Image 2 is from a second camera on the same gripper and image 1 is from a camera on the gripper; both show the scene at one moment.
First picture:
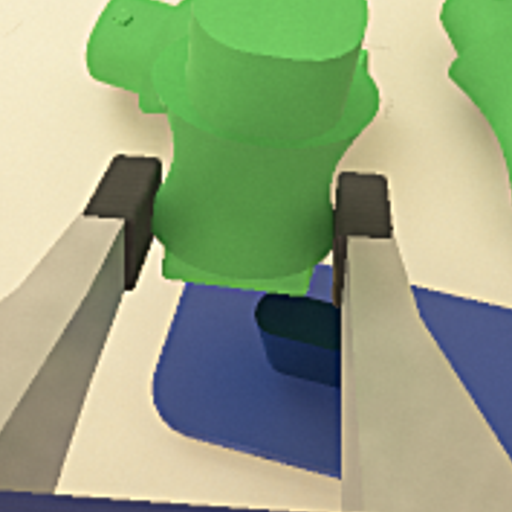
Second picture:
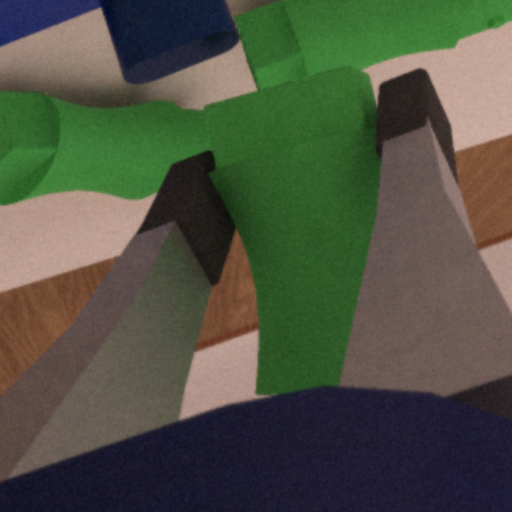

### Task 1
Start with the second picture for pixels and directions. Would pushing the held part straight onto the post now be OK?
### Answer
Not yet. Tilt the held part's tail end 7° right and 12° closer to the camera, pivoting on its leading end. Turn it 12° clockwise, as seen from its tail end. Shift the held part 16 mm left and 5 mm closer to the camera. Then slide it straight on.
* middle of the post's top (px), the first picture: (307, 320)
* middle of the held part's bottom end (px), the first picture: (238, 253)
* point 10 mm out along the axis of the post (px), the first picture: (305, 303)
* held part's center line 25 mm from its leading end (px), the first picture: (251, 178)
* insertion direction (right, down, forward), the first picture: [0.04, 0.50, 0.86]
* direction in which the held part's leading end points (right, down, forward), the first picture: [-0.15, 0.63, 0.76]
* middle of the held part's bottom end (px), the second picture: (288, 89)
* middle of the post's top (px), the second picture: (182, 58)
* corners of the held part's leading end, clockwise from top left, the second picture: (201, 106), (350, 63), (370, 73), (232, 112)
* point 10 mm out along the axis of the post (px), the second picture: (199, 107)
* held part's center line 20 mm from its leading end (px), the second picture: (313, 198)
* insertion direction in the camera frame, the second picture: [-0.37, -0.86, 0.36]
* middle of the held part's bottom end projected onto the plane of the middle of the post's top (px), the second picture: (268, 39)
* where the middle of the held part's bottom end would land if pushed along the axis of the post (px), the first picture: (244, 273)

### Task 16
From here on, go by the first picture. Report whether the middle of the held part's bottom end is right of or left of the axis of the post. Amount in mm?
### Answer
10 mm left

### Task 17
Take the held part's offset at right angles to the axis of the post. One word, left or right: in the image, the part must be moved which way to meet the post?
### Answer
right
